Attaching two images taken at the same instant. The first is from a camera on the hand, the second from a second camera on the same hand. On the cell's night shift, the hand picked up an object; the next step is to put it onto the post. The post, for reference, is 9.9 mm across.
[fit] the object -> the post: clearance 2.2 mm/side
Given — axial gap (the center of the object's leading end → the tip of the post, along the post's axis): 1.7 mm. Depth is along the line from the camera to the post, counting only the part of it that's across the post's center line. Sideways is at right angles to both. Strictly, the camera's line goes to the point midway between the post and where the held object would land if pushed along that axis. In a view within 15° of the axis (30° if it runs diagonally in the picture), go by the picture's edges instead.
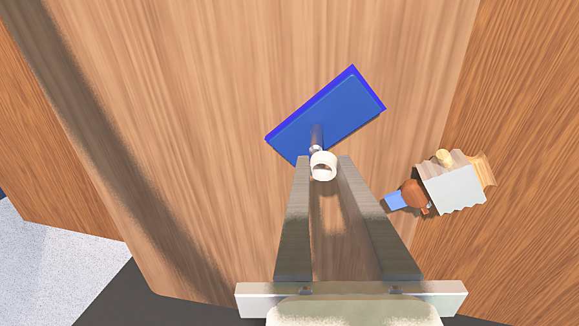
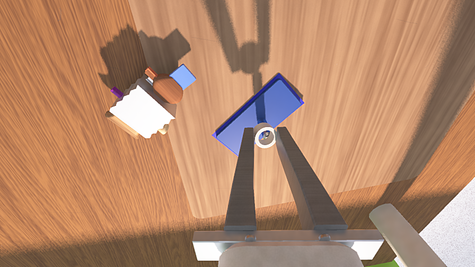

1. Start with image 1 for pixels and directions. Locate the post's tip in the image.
[315, 152]
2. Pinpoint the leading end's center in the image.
[323, 161]
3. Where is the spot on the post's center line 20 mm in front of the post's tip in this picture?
[315, 168]
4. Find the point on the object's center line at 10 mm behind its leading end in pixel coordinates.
[322, 170]
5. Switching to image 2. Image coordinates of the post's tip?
[268, 137]
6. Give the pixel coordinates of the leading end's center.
[262, 132]
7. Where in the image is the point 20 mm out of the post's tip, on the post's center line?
[273, 149]
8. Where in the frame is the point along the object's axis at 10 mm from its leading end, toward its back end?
[265, 137]
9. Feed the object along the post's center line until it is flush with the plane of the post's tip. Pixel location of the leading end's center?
[262, 131]
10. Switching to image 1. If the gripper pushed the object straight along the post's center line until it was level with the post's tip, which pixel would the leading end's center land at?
[323, 159]
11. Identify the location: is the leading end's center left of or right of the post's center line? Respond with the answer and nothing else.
Right
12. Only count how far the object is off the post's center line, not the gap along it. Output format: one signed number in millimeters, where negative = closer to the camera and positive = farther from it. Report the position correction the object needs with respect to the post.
-7.0
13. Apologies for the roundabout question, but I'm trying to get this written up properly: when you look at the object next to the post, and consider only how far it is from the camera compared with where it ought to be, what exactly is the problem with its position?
It's too far from the camera
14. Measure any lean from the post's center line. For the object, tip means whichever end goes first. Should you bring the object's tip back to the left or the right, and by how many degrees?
The left, 7°
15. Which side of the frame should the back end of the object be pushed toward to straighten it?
Right
